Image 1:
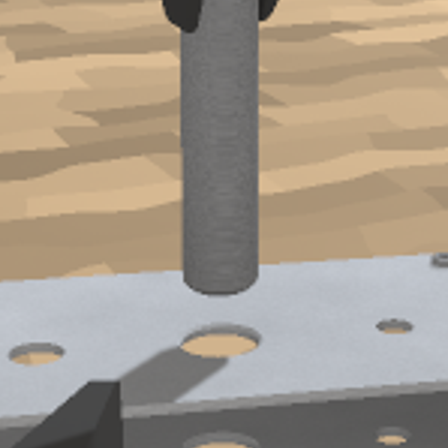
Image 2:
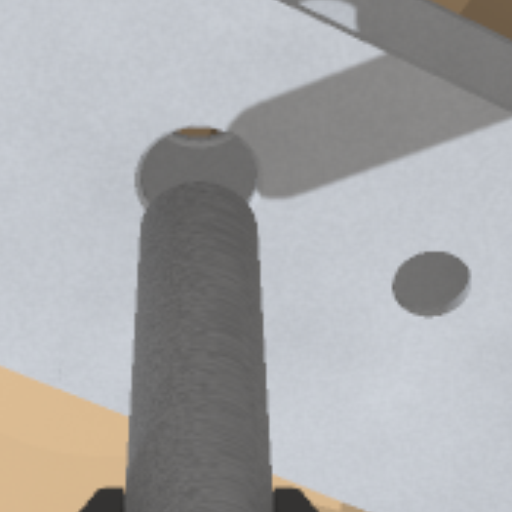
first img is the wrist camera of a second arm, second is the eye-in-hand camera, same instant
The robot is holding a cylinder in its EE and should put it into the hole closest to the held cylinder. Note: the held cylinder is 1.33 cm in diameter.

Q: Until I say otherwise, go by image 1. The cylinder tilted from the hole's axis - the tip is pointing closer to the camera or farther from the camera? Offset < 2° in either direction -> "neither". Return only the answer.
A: neither
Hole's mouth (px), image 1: (220, 339)
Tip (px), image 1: (220, 284)
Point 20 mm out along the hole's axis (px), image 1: (219, 235)
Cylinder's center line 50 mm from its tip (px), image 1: (218, 11)
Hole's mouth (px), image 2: (199, 181)
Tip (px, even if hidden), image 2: (198, 226)
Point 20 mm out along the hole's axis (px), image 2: (199, 273)
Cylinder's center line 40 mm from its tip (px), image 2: (198, 452)
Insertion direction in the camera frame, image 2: [0.00, -0.54, 0.84]
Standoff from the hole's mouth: 10.7 mm
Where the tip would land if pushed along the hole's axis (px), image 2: (198, 179)
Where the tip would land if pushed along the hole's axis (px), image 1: (220, 340)
